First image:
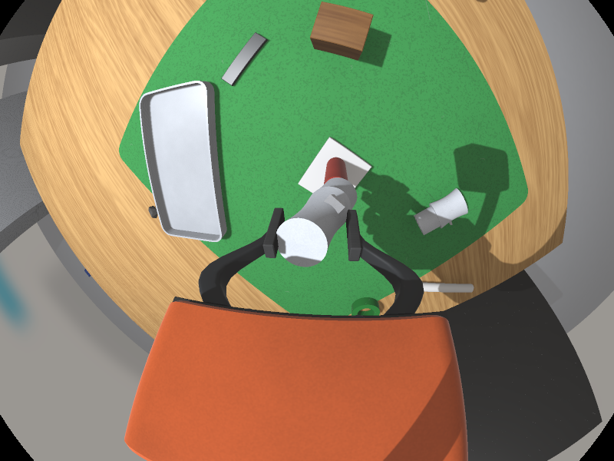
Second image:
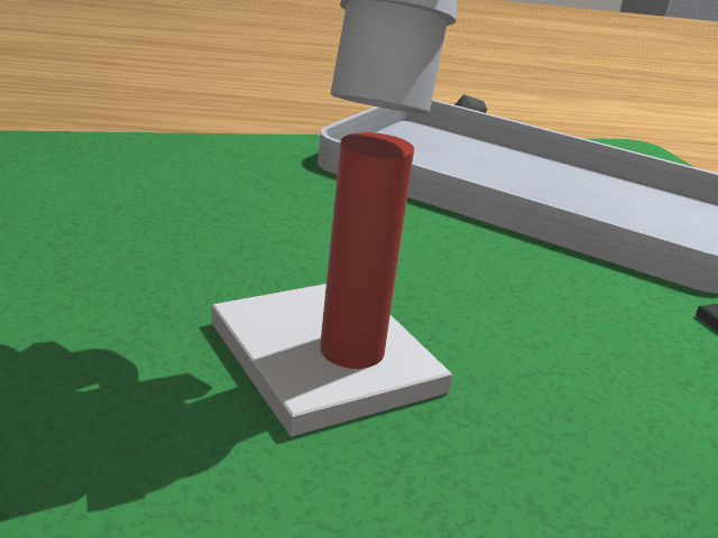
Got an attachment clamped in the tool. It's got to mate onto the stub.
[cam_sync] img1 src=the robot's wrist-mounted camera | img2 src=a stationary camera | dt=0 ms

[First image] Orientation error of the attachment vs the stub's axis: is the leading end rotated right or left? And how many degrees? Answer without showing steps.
right, 19.8°
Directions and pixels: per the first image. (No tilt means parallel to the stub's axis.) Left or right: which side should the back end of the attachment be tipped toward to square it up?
Right
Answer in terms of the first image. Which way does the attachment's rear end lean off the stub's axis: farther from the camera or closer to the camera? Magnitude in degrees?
farther, 3.5°
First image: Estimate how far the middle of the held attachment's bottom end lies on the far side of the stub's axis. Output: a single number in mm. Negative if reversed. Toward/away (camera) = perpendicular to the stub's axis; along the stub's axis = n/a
0
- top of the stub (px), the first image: (336, 188)
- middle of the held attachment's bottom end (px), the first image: (339, 194)
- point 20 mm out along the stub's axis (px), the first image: (336, 200)
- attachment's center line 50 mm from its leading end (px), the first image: (306, 236)
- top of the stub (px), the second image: (377, 144)
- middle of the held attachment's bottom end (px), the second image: (379, 104)
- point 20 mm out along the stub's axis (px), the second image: (387, 65)
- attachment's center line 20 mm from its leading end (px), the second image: (395, 20)
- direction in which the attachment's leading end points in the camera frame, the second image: [-0.18, 0.97, 0.13]
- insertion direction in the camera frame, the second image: [-0.10, 0.88, 0.46]
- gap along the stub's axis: 11 mm
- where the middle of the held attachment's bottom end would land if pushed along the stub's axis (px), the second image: (374, 147)
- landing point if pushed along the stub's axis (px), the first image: (339, 188)
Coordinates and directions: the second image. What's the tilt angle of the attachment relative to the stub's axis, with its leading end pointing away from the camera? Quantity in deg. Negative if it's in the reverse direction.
-19.8
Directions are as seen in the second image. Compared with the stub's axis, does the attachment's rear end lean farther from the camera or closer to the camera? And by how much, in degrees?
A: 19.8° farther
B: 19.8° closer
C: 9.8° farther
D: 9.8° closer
A
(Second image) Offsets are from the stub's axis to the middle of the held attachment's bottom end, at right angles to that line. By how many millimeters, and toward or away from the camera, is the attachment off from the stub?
2 mm toward the camera.
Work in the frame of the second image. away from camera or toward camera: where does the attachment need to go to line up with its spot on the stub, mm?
away from camera, 2 mm
